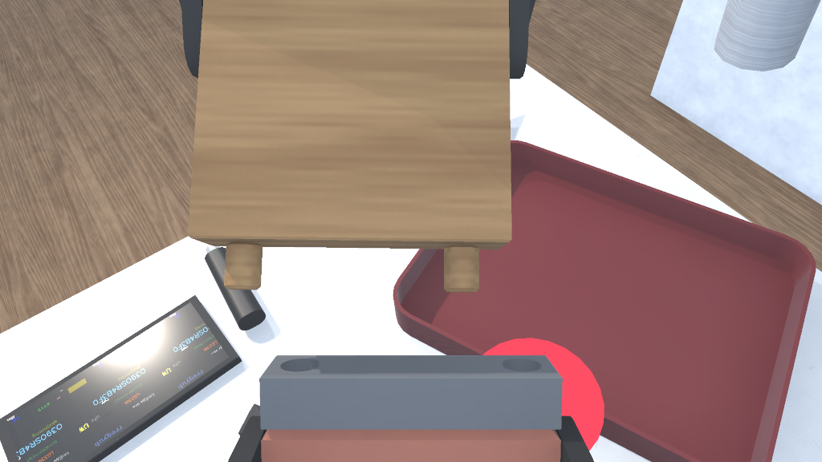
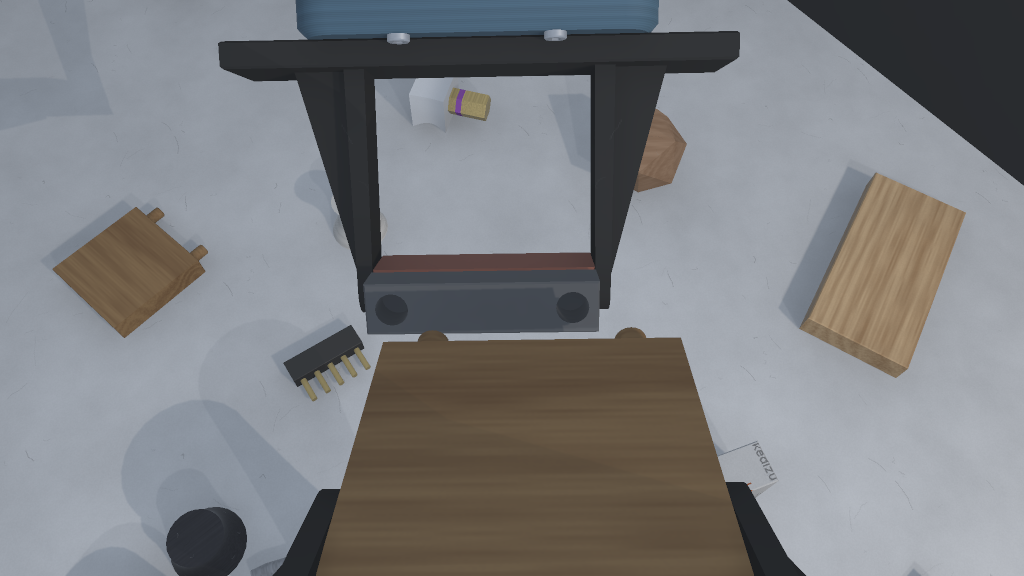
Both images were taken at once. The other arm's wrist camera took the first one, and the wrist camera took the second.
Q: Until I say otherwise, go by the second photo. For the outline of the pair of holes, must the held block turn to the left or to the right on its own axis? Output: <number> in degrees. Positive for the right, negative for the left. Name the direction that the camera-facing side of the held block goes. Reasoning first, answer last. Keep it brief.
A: Across its leading end, its midline runs from (418, 341) to (645, 338)
Matched to the pair of holes, that would run from (418, 340) to (645, 339)
So it's rolled about 1° to the left
Answer: 1
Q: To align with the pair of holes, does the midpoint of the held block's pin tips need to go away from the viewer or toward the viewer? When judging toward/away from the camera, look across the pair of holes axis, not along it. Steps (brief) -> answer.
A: The second photo: leading end at (531, 340), pair of holes at (481, 308)
The first photo: leading end at (352, 290), pair of holes at (410, 364)
Let g be the gap along the axis, d the offset away from the second photo's camera, and s the offset to the right in the second photo
s ≈ 11.0 mm
In the second photo it looks 4.8 mm out along the axis: 0.34 g + 0.94 d - 0.09 s = 4.8
In the first photo it looks 13.3 mm out along the axis: 0.95 g + 0.32 d + 0.02 s = 13.3
Solving: g = 13.3 mm, d = 1.3 mm
Answer: Toward
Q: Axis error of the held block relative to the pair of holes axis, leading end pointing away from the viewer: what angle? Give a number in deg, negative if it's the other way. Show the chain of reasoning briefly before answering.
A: If it were straight, the held block would be seen about 22° from end-on
It's seen about 36° from end-on
Its back end leans 36 - 22 = 14° away from the viewer, so its leading end points toward the viewer
Answer: -14
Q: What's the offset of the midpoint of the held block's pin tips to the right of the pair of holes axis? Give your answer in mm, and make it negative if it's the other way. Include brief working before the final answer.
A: Leading end at (531, 340), pair of holes at (481, 308)
Gap along the axis ≈ 13.3 mm
Pushed straight in, it lands at (530, 317)
Its miss has a component of 49.2 px to the right
Scale that way ≈ 4.49 px/mm
Offset = 49.2 / 4.49 = 11.0 mm
Answer: 11.0
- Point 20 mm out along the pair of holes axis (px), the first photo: (410, 256)
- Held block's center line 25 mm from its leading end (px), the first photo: (355, 158)
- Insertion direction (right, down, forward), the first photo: [0.00, 1.00, 0.10]
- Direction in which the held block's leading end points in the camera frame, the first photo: [-0.01, 0.99, -0.14]
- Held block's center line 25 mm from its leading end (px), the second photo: (531, 422)
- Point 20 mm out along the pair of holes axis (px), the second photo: (476, 342)
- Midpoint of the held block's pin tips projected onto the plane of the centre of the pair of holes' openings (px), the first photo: (352, 360)
